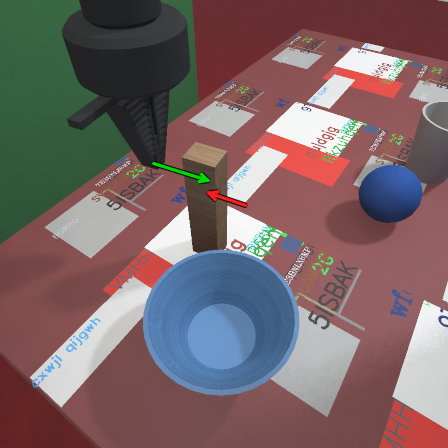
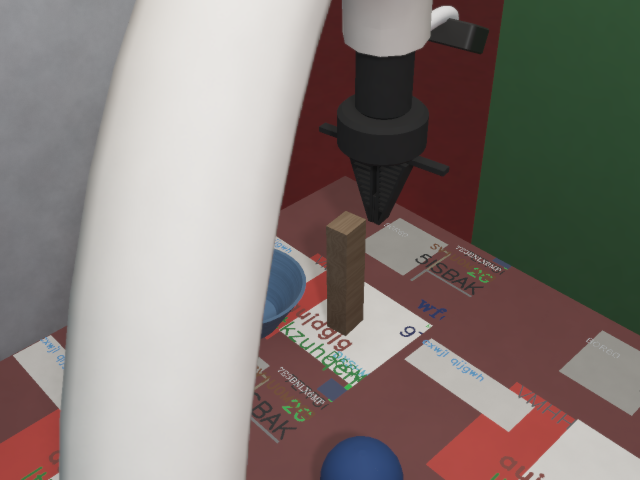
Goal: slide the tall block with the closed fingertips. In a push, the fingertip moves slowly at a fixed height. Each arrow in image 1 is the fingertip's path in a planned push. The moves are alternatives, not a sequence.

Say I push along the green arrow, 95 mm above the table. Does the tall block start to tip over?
Yes.

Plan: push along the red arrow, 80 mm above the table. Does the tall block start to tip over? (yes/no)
yes
